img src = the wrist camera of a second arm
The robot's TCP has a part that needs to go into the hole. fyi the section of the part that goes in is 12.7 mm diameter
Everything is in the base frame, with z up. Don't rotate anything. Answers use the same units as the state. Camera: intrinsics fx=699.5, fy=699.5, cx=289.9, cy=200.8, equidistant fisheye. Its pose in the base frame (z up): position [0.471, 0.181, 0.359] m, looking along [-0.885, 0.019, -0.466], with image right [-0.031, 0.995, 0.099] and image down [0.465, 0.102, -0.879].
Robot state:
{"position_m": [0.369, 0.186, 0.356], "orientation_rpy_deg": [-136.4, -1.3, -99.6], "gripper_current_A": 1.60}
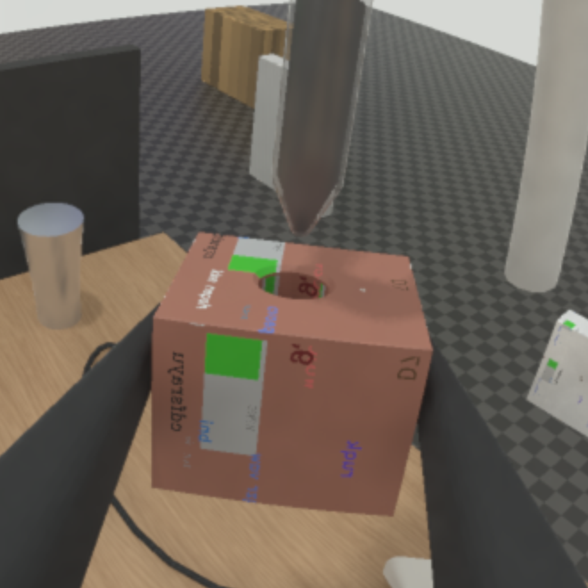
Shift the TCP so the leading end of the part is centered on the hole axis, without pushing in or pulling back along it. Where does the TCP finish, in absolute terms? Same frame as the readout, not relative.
[0.371, 0.186, 0.356]

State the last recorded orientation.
[-136.4, -1.3, -99.6]

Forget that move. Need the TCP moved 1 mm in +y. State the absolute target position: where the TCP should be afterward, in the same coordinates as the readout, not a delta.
[0.369, 0.187, 0.356]
